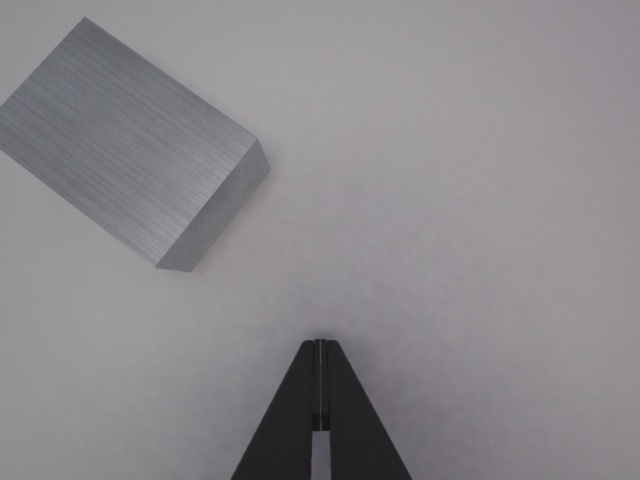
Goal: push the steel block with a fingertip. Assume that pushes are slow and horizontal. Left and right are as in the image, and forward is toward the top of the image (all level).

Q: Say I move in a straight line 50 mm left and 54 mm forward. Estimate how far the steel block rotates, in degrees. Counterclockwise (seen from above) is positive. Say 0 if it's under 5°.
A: 0
